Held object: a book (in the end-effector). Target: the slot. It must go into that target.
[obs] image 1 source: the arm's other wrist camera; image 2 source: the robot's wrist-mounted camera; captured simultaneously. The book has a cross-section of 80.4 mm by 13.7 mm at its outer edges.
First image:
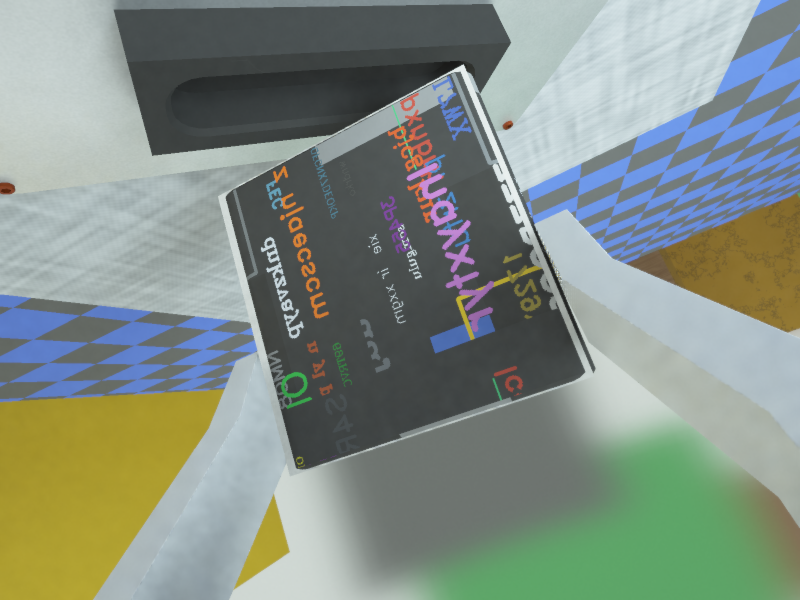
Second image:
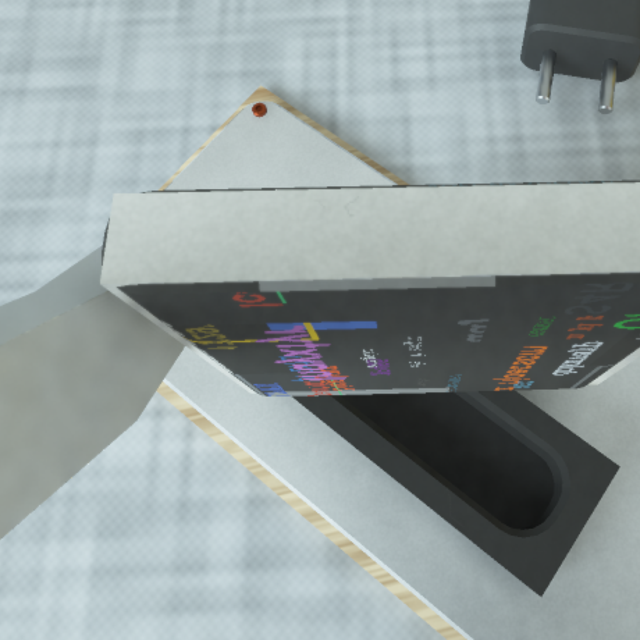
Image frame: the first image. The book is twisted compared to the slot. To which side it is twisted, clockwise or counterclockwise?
Counterclockwise
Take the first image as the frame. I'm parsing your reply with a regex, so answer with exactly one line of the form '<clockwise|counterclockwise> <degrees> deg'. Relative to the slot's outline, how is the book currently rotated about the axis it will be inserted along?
counterclockwise 38.3 deg
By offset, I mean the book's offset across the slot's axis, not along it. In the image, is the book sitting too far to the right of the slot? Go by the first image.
No
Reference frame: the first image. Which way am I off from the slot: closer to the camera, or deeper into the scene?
Deeper into the scene.
